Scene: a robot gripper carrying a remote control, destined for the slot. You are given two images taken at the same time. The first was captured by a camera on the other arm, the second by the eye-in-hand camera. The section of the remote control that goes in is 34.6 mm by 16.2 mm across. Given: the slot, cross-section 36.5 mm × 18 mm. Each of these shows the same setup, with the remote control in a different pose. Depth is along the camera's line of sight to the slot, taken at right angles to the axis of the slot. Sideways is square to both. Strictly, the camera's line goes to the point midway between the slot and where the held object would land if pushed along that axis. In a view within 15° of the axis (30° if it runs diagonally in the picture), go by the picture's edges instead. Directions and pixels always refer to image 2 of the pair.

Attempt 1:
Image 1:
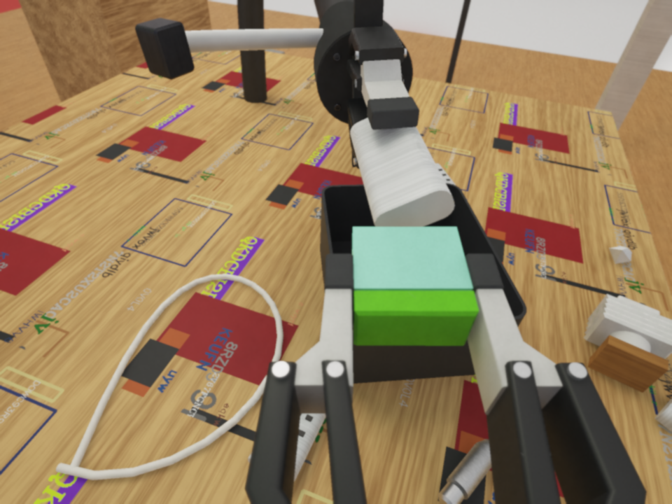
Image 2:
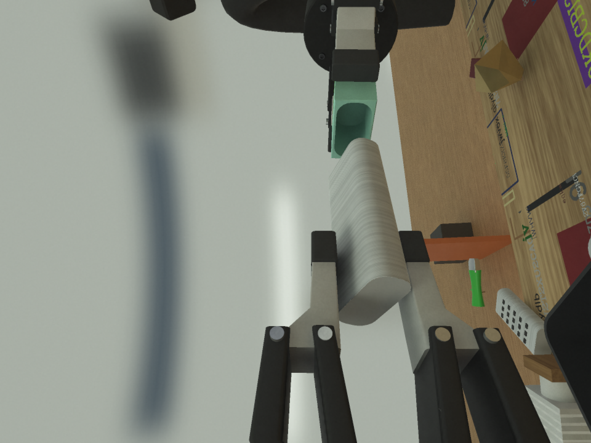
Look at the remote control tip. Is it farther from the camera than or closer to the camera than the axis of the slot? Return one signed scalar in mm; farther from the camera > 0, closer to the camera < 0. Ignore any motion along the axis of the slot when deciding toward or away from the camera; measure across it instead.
7
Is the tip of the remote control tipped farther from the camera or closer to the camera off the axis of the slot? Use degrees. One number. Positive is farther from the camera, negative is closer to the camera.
6
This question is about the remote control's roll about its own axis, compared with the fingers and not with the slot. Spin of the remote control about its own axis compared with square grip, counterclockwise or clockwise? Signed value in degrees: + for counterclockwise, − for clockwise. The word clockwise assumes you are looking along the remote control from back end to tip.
-24
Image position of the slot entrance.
(352, 132)

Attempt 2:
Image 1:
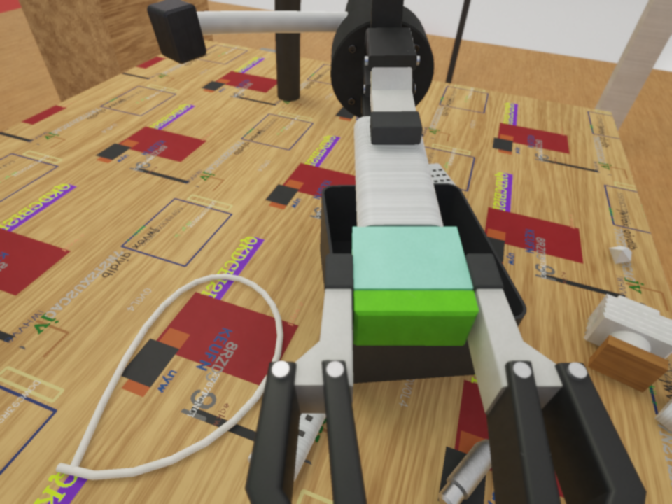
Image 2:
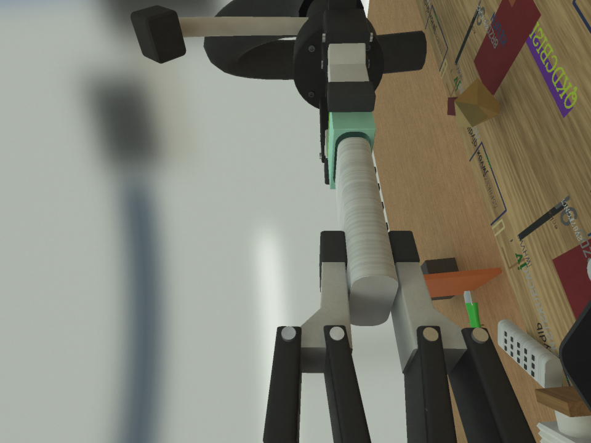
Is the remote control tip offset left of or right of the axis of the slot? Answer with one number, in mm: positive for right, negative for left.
0
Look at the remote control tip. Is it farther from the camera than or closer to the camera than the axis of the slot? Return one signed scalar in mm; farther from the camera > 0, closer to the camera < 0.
0
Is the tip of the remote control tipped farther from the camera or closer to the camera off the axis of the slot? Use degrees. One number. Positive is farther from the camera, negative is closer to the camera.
0
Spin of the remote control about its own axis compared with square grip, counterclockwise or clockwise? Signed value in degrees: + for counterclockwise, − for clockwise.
0
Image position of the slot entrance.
(351, 161)

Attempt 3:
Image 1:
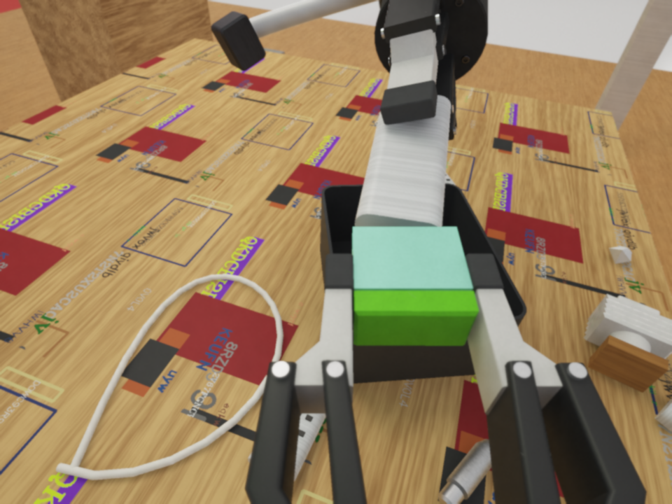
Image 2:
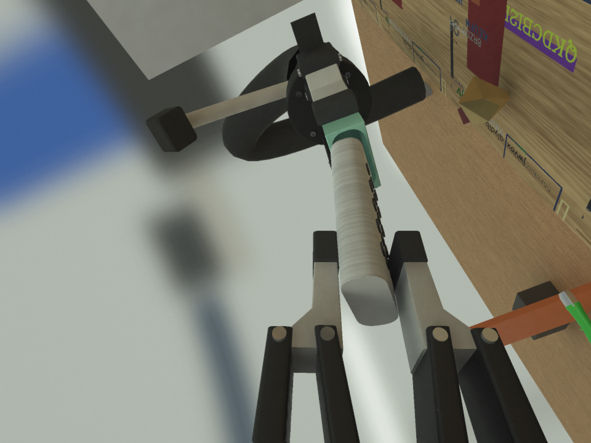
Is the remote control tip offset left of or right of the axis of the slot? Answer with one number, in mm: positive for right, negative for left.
-2
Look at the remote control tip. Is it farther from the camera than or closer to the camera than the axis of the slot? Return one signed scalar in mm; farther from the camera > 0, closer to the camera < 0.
-2
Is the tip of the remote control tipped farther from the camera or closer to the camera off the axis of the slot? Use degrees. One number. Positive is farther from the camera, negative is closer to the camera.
-10
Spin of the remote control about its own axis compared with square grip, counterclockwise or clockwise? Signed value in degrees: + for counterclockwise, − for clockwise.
20
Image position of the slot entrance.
(354, 162)

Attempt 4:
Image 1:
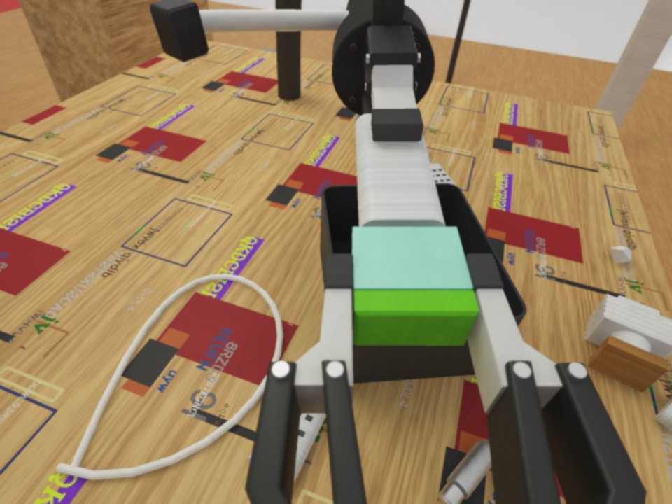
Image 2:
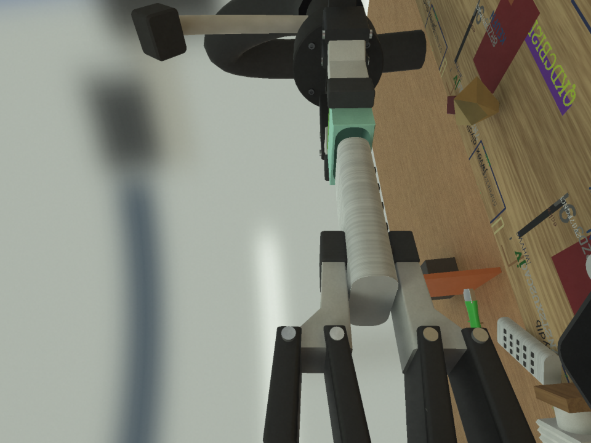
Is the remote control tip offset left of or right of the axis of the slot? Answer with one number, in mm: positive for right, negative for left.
0
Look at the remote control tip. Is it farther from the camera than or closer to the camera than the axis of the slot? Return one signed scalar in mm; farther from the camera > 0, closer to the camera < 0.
1
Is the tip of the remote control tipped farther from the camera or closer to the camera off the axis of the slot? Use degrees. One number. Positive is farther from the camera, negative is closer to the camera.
0
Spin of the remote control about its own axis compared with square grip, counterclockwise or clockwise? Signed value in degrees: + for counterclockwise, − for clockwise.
0
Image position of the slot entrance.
(350, 157)

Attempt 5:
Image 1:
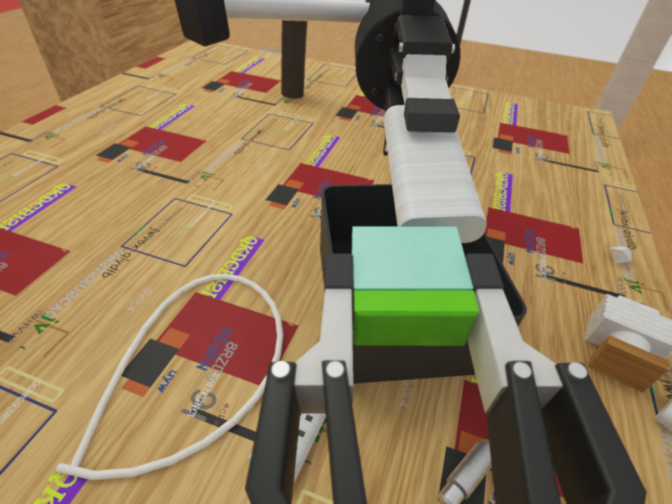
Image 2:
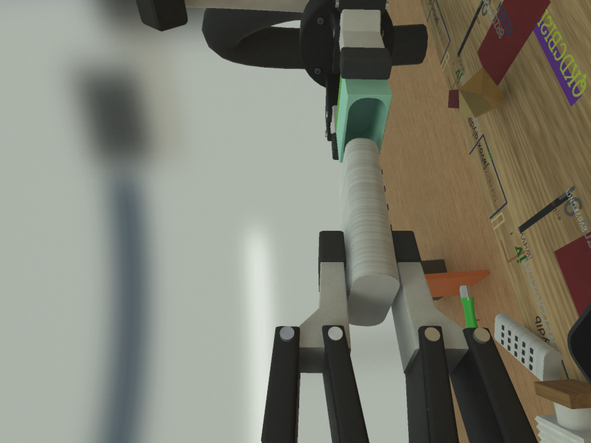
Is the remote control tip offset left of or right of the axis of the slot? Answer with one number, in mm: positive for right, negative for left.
-6
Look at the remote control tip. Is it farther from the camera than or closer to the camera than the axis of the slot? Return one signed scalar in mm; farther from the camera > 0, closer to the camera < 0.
16
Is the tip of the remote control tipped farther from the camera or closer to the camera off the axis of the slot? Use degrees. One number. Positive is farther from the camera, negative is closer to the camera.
1
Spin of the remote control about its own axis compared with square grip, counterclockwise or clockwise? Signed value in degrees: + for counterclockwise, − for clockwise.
-5
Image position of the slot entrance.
(363, 132)

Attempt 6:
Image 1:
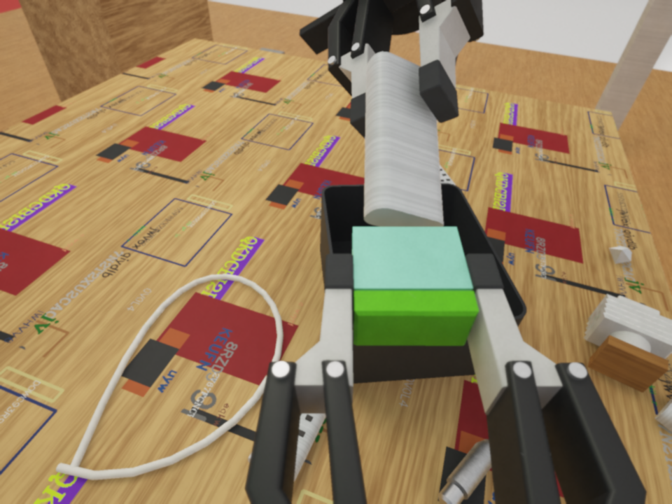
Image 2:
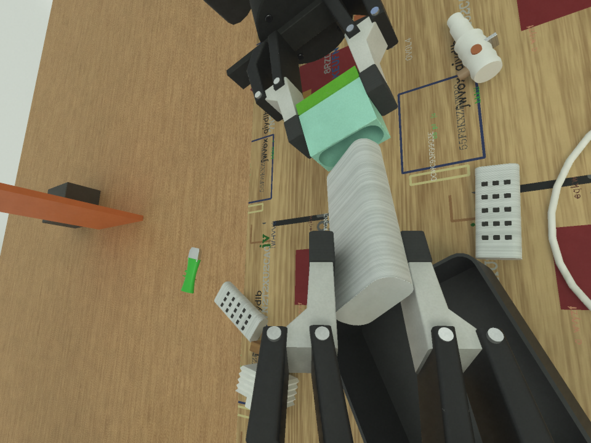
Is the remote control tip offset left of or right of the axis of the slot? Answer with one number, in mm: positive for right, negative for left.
-2
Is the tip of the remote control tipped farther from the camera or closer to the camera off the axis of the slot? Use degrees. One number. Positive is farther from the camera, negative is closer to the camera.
19
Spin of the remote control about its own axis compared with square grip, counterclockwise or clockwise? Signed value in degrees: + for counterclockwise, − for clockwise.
-29
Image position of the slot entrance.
(350, 147)
